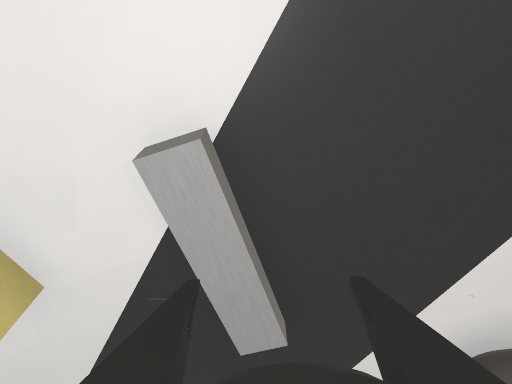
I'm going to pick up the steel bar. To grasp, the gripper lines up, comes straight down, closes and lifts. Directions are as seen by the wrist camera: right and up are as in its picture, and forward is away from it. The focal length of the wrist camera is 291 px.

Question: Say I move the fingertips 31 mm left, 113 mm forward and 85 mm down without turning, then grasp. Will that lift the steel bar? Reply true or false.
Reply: false

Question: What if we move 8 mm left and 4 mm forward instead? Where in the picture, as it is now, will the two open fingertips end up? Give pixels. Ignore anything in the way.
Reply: [186, 281] and [332, 278]

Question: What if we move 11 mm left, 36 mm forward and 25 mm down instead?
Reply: [194, 305] and [314, 303]

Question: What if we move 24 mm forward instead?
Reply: [208, 270] and [336, 268]
